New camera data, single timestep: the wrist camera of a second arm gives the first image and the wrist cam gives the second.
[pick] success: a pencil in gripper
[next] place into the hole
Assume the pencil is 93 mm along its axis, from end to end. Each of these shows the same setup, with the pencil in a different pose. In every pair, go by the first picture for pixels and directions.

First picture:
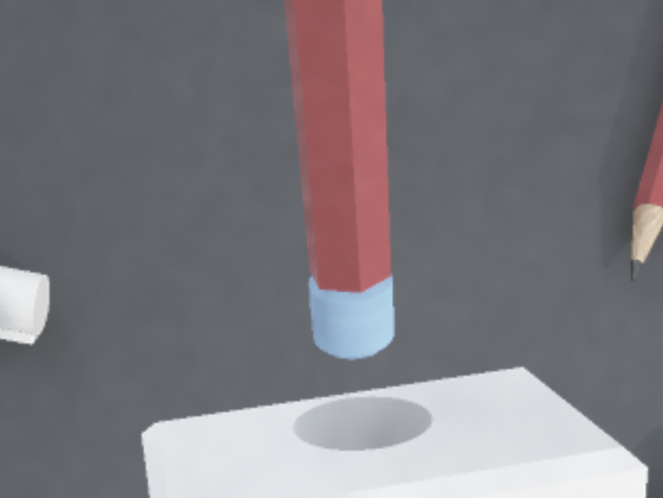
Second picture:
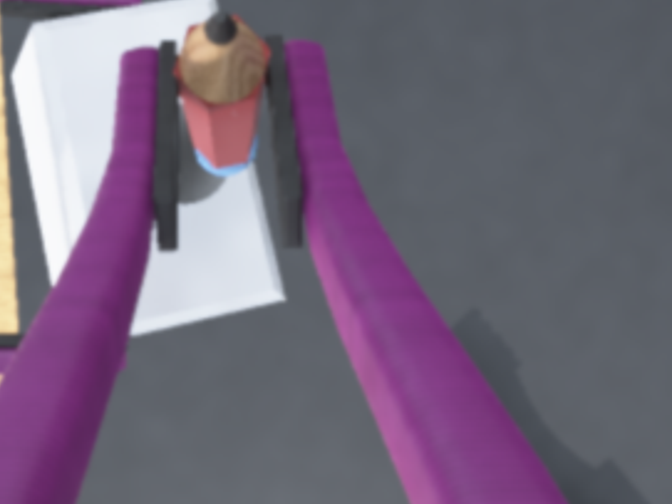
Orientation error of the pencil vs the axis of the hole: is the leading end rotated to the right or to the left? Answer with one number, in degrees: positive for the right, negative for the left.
0

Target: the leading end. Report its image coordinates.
[354, 341]

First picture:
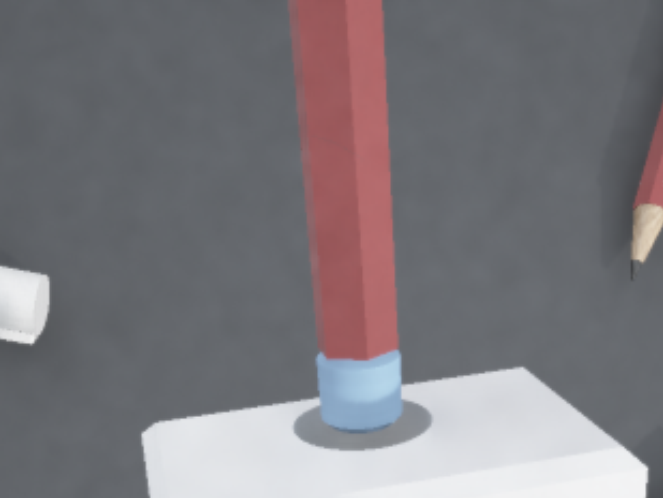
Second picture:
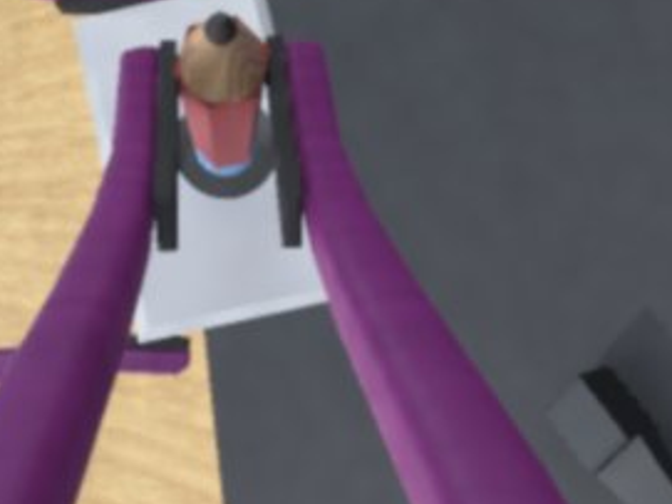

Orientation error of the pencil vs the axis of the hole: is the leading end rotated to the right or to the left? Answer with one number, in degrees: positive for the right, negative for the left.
0

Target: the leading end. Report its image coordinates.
[362, 420]

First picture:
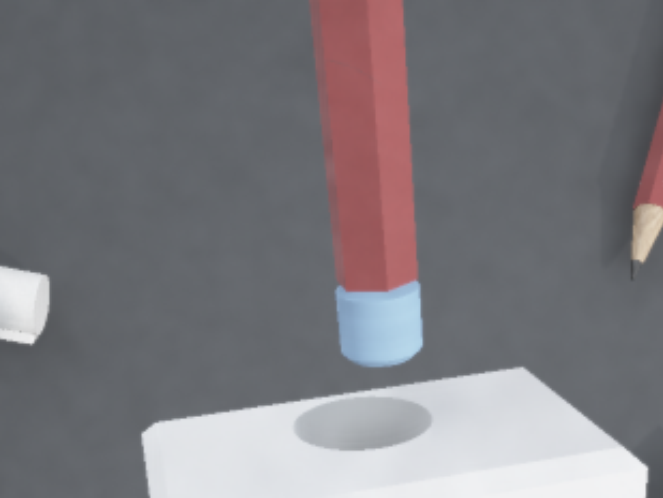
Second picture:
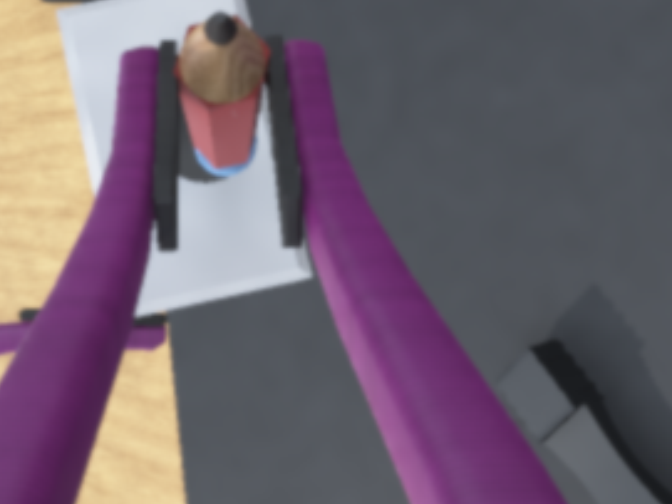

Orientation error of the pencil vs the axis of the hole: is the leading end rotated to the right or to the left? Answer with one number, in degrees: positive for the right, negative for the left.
1

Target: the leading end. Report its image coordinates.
[382, 354]

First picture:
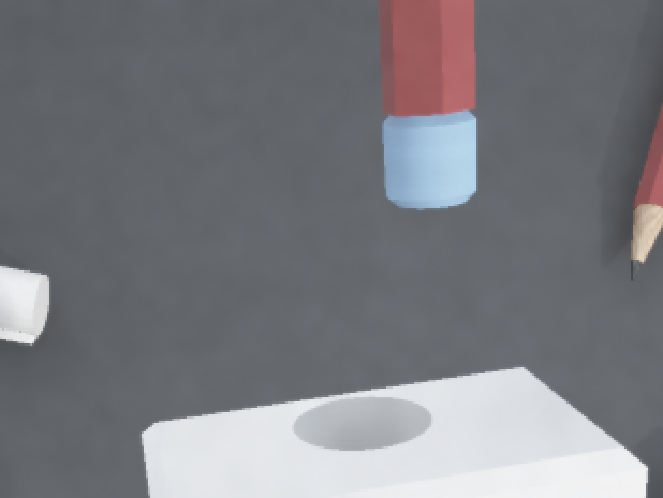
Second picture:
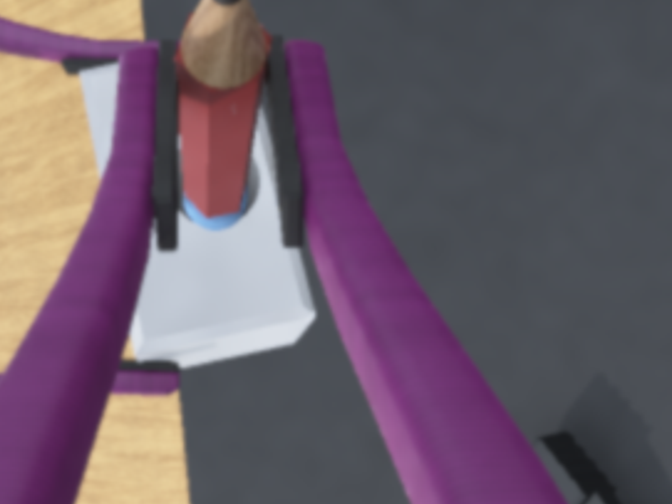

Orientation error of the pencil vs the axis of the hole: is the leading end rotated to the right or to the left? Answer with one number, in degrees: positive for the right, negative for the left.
0

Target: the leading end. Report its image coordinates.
[431, 201]

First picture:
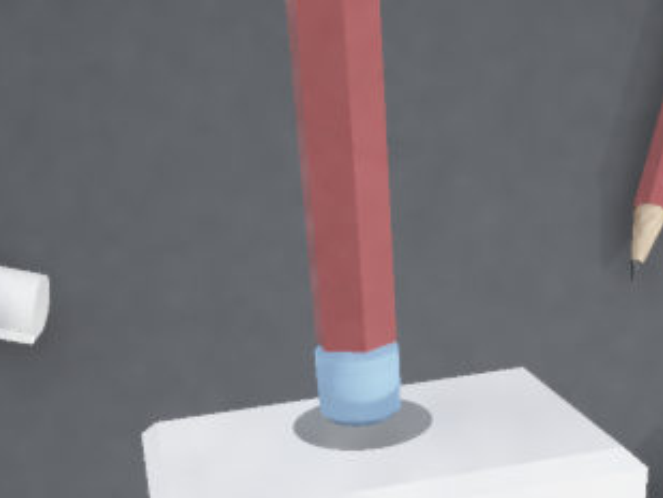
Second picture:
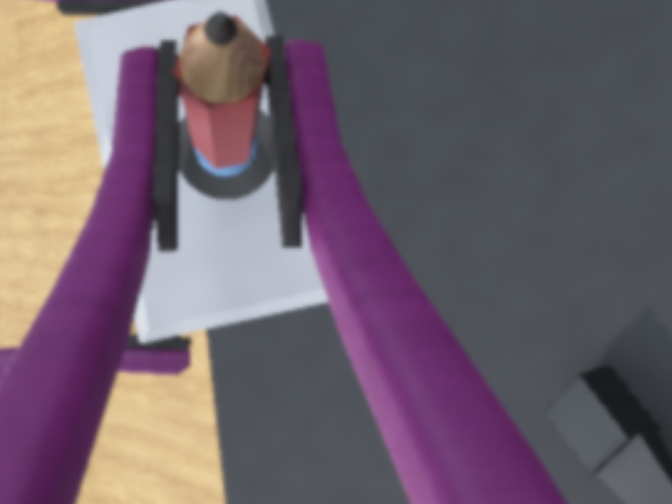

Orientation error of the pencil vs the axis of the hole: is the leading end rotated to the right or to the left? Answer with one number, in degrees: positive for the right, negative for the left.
0

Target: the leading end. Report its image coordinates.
[360, 414]

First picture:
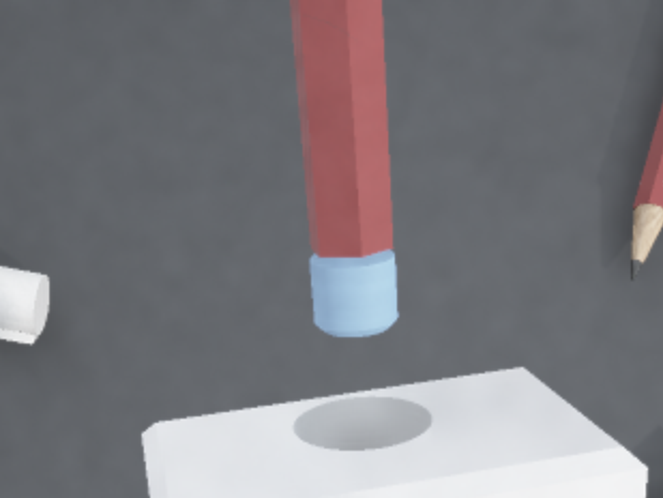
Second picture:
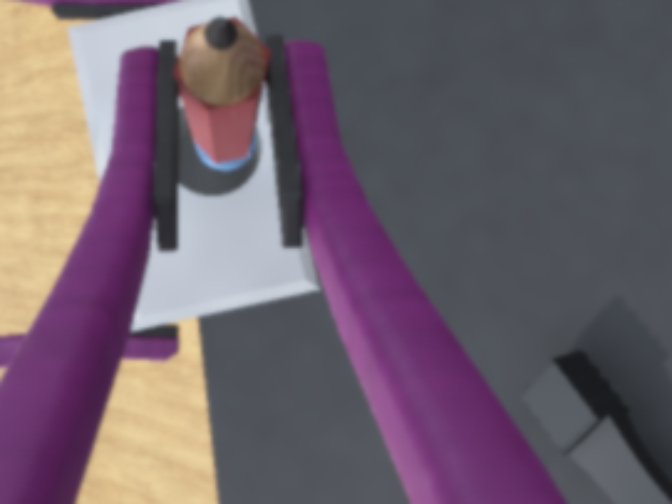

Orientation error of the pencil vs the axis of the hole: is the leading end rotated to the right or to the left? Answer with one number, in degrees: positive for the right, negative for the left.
0

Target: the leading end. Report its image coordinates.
[356, 326]
